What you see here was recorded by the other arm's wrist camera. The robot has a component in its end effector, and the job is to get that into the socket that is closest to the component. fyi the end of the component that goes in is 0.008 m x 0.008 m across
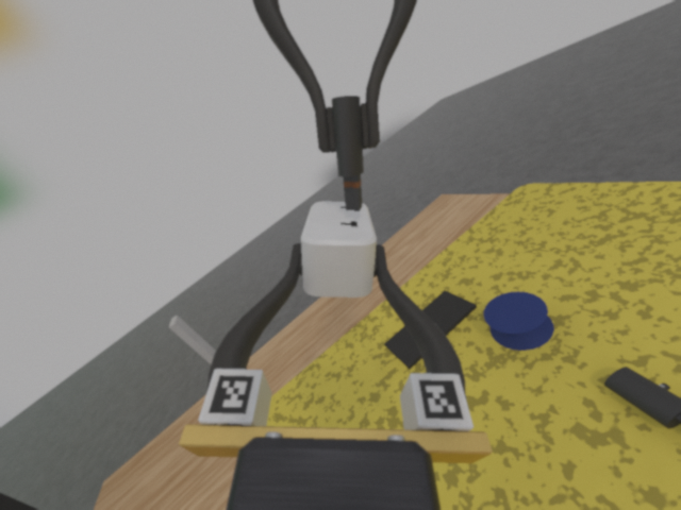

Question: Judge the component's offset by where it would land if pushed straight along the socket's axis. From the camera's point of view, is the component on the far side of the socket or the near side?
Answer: The far side
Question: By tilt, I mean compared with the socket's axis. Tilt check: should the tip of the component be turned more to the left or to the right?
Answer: left
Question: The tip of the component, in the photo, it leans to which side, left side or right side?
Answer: right
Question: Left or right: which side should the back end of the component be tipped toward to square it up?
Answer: Right
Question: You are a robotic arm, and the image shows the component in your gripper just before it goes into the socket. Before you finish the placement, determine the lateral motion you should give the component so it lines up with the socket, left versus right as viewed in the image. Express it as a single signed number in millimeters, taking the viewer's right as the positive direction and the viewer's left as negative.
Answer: -2.1 mm
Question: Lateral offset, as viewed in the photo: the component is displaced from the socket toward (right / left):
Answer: Right
